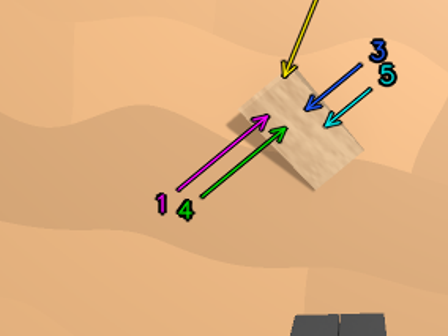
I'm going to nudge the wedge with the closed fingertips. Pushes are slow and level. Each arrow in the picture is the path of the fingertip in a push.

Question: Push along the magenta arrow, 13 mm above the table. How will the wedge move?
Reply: It slides, and turns clockwise by about 25° (seen from above).
